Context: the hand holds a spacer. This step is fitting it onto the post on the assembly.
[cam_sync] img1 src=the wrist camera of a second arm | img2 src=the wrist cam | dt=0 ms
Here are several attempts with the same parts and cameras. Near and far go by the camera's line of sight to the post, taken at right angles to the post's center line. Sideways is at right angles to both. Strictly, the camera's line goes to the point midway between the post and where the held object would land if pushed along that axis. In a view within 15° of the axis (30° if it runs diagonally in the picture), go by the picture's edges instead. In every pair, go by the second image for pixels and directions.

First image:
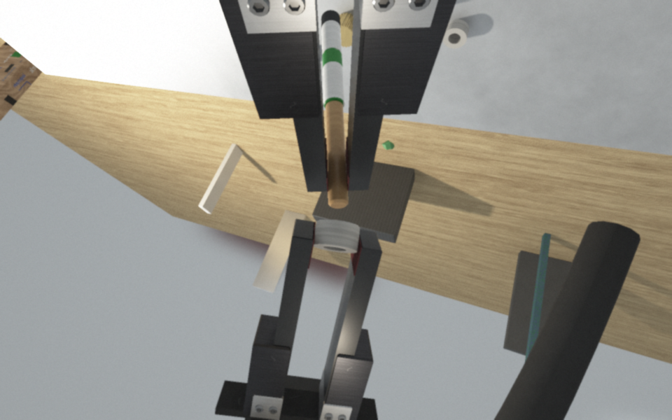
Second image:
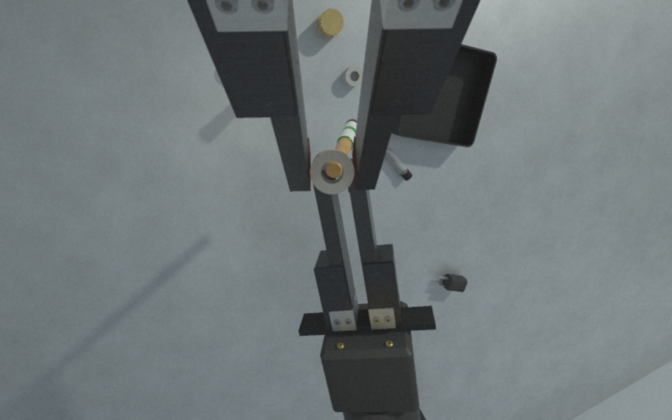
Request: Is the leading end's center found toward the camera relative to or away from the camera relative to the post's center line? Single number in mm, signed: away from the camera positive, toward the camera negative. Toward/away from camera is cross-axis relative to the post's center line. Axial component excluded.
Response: -3.0
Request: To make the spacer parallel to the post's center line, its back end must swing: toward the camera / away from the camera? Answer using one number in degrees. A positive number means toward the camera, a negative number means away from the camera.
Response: -13
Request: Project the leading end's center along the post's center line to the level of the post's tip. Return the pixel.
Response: (333, 164)

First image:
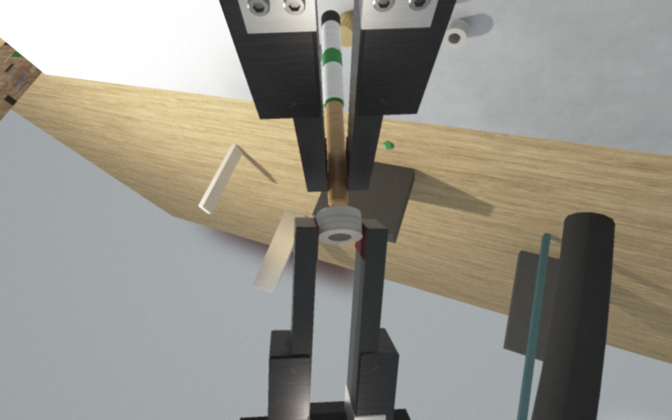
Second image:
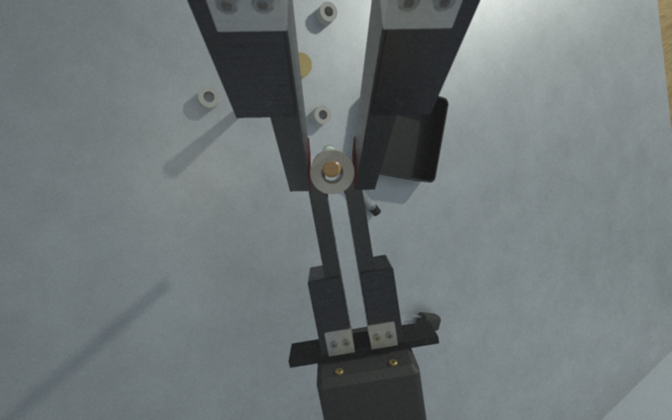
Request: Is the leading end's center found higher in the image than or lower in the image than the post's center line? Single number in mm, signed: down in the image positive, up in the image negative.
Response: 0.0
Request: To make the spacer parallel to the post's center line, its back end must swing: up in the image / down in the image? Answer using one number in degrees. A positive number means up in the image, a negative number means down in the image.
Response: 0
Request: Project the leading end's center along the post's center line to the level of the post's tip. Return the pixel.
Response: (331, 168)

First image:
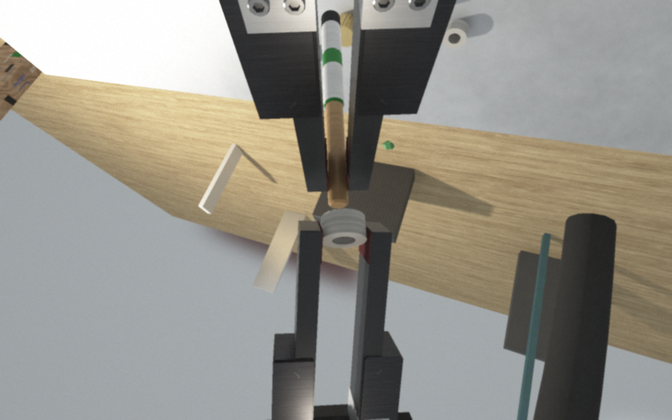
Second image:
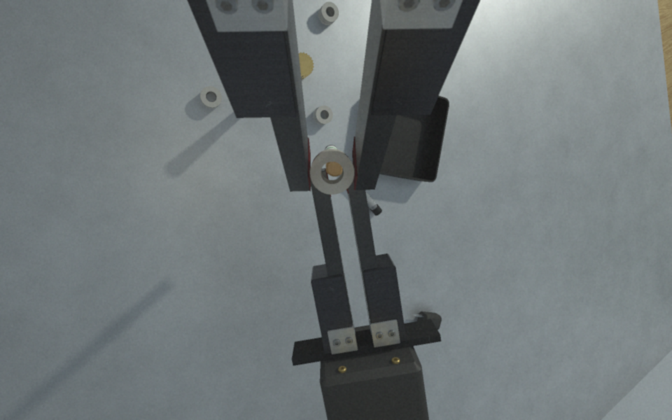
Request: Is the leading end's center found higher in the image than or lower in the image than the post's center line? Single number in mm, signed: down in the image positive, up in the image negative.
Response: 0.1
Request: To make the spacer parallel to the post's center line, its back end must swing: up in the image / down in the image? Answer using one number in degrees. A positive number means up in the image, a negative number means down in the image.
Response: 2
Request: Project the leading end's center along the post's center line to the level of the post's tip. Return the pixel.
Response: (331, 168)
